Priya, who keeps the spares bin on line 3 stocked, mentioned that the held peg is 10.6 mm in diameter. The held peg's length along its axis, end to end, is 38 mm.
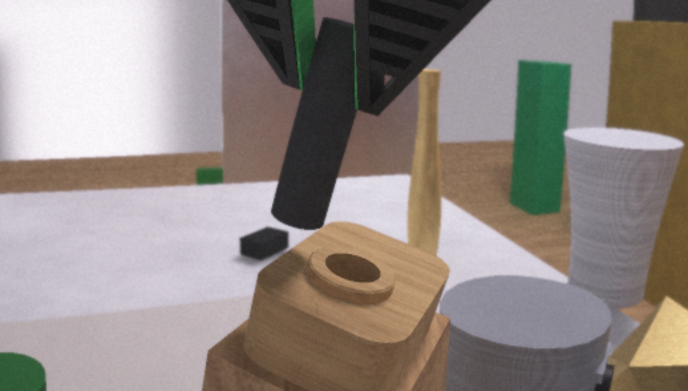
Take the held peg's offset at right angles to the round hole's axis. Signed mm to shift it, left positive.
-12.7 mm

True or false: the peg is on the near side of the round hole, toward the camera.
False
